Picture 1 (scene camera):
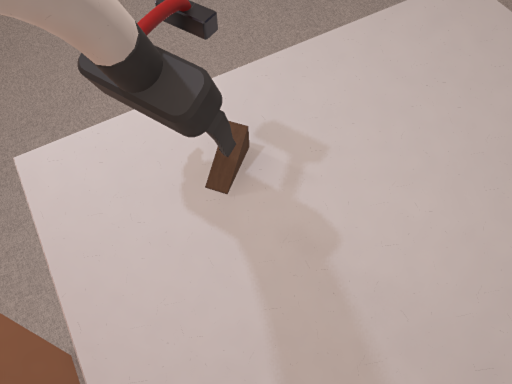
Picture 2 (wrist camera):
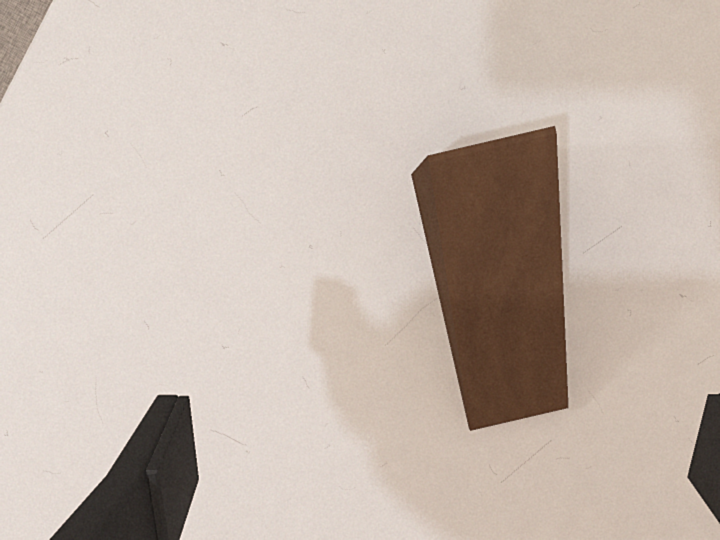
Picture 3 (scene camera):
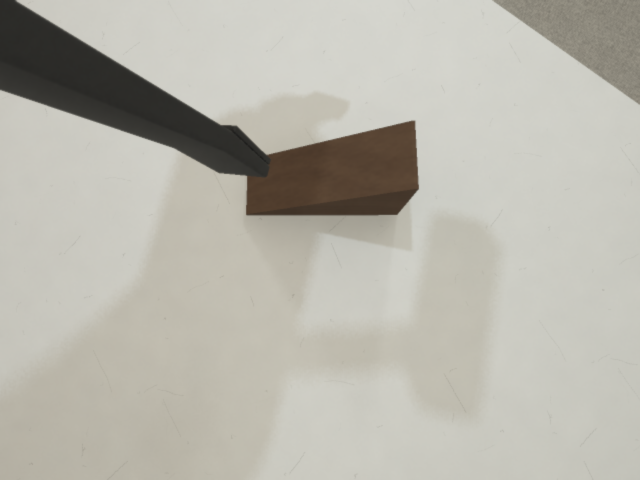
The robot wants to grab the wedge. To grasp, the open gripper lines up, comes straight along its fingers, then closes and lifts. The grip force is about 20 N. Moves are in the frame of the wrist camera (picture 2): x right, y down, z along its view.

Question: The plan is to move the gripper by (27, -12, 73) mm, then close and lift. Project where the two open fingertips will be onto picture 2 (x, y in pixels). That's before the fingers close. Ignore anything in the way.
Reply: (340, 340) and (662, 339)

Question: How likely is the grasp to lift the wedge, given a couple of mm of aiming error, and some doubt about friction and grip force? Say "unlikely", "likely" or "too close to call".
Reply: too close to call

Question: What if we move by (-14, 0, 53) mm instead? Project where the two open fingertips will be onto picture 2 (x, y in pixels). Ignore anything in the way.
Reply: (194, 389) and (551, 388)
